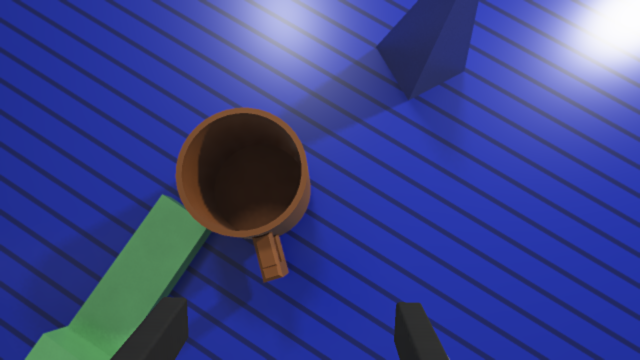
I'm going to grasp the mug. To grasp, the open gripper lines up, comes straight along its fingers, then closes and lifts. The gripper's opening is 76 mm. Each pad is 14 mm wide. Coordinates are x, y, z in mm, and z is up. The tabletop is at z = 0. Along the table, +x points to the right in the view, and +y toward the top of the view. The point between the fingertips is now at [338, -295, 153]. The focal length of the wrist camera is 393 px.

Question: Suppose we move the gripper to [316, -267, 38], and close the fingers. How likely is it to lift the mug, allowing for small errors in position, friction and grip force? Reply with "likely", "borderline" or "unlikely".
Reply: likely

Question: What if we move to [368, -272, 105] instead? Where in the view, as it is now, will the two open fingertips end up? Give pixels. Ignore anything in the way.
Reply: [282, 253] and [434, 256]
